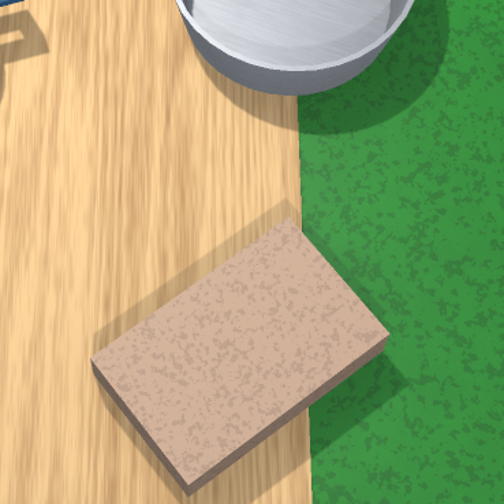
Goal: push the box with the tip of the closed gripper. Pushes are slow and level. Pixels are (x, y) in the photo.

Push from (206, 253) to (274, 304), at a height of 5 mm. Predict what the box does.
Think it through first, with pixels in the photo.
In the photo, it goes mostly right.
The center of mass is at (239, 354). Projected to the push's height, it's at (238, 360).
The push's line passes above the center of mass.
Pushing right, above the center of mass, turns it clockwise.
Answer: It slides, and turns clockwise by about 20° (seen from above).
